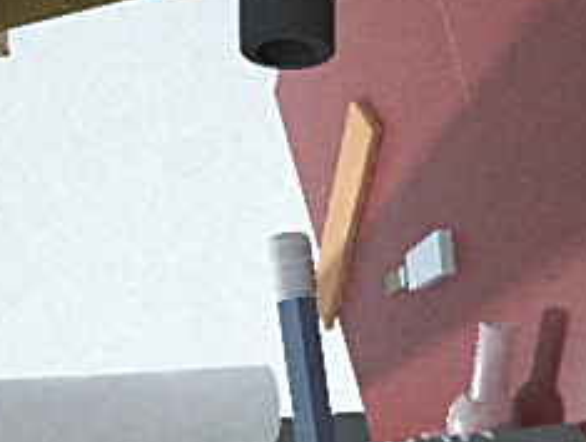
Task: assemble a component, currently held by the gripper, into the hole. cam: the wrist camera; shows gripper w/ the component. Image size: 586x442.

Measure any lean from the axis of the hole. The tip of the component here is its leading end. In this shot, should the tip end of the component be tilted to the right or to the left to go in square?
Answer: It should be tilted to the right.

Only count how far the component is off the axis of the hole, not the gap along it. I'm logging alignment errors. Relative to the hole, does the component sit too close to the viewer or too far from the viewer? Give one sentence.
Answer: It sits too far from the viewer.

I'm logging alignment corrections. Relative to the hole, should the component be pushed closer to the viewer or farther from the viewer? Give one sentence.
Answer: It should be pushed closer to the viewer.

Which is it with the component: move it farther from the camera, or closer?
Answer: Move it closer to the camera, 4.4 mm.
